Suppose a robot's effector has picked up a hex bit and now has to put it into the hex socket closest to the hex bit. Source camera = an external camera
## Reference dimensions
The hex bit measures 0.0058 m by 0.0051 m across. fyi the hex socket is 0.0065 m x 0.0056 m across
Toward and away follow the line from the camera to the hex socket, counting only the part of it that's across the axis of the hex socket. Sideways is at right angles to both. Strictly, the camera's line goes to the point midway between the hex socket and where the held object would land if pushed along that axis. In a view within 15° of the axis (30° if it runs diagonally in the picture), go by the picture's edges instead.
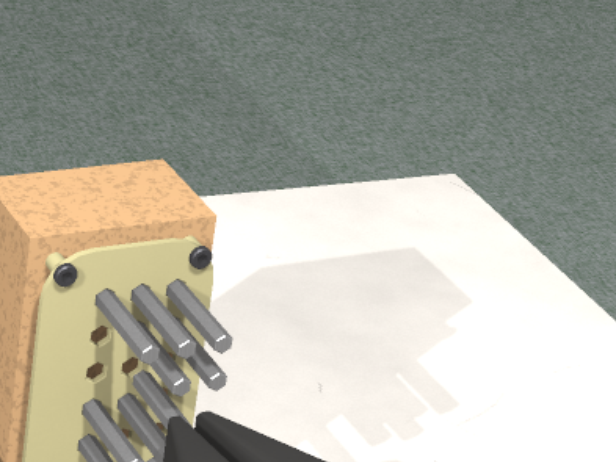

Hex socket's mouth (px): (131, 367)
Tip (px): (140, 378)
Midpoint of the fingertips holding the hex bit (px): (185, 434)
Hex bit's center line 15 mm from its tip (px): (164, 408)
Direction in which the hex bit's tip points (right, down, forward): [-0.41, -0.40, 0.82]
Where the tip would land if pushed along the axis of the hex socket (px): (131, 366)
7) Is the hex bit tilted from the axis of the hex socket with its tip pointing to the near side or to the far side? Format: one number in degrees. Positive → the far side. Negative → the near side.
-0.3
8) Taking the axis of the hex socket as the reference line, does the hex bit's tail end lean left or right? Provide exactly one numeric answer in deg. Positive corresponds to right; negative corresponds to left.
-0.2
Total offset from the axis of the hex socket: 0 mm
